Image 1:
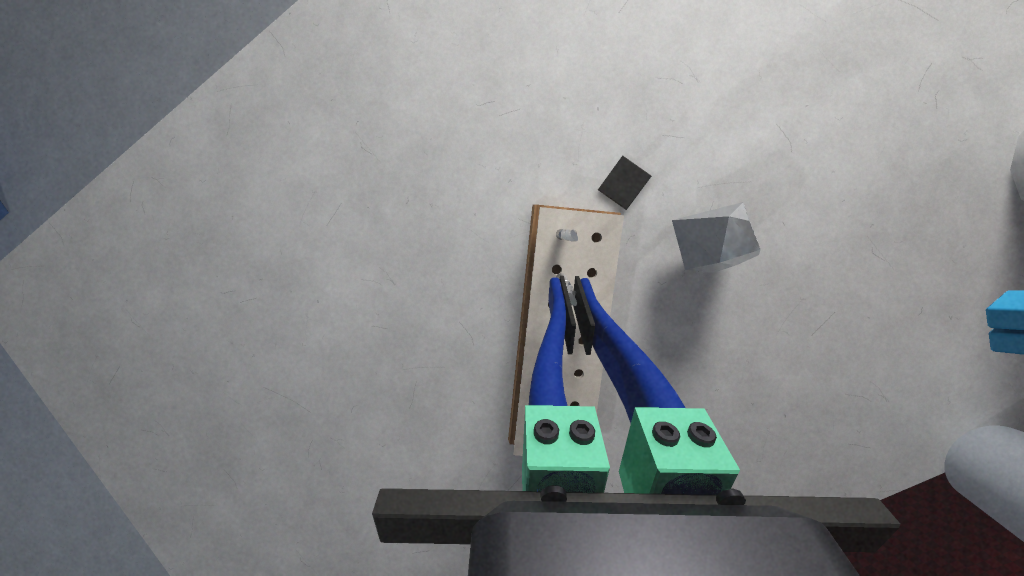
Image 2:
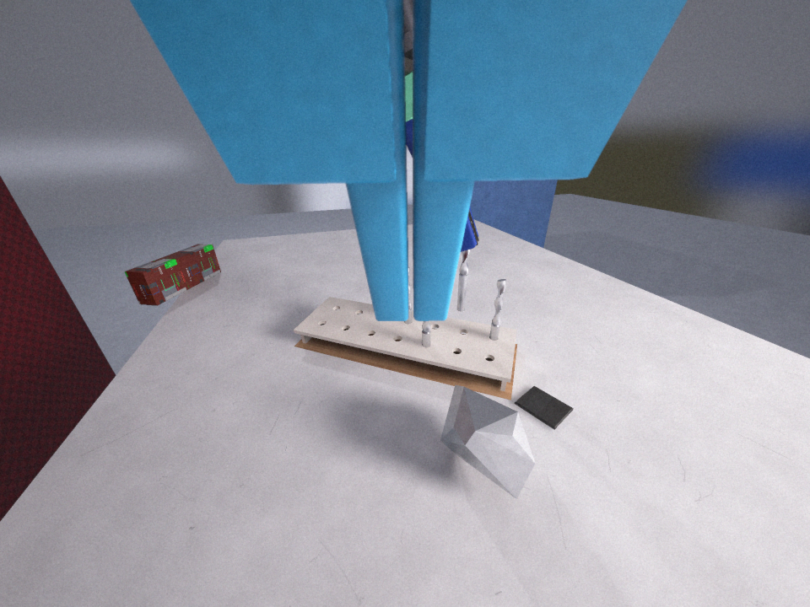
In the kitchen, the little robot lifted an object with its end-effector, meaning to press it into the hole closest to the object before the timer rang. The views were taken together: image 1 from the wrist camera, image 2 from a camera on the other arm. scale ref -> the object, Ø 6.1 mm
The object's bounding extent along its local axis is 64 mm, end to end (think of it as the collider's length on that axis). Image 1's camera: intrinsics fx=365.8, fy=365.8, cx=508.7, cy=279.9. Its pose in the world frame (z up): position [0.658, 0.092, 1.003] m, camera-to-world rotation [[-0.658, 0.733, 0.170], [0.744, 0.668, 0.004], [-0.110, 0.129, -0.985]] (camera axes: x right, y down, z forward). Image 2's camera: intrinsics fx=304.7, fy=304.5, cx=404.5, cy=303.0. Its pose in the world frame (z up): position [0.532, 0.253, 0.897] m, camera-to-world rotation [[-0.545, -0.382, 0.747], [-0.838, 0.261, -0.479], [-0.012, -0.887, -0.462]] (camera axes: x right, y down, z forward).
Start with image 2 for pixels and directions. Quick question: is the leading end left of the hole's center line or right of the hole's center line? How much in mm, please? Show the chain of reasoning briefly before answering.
Leading end at (461,309), hole at (463,331)
Gap along the axis ≈ 19.9 mm
Pushed straight in, it lands at (459,331)
Its miss has a component of 3.8 px left
Scale that way ≈ 1.33 px/mm
Offset = 3.8 / 1.33 = 2.9 mm
Answer: Left, 2.9 mm
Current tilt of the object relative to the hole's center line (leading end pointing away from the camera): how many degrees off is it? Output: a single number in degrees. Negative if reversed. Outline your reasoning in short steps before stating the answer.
Leading end at (461,309)
30 mm back along its center line: (463,272)
If it were straight, that would be at (463,273)
The difference has a component of 1.3 px away from the camera
At about 0.68 px/mm, that's 1.3 / 0.68 = 1.9 mm
Its tail end leans asin(1.9 / 30) = 4° that way, so its leading end points toward the camera
Answer: -4
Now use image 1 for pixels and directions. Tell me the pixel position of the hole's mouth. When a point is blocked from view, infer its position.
(556,269)
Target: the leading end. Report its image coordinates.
(560,278)
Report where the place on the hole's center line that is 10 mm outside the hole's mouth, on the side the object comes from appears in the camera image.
(558,271)
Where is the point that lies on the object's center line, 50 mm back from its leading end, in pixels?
(568,293)
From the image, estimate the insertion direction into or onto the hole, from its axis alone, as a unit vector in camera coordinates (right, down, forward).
[0.00, -0.14, 0.99]
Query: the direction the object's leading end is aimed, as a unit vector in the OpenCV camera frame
[0.07, -0.14, 0.99]
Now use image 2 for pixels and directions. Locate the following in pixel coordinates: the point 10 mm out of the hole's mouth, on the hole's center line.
(464,321)
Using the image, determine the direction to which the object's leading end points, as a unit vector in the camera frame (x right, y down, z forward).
[0.03, 0.87, 0.50]
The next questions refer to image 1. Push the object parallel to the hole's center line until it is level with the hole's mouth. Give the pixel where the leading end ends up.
(556,274)
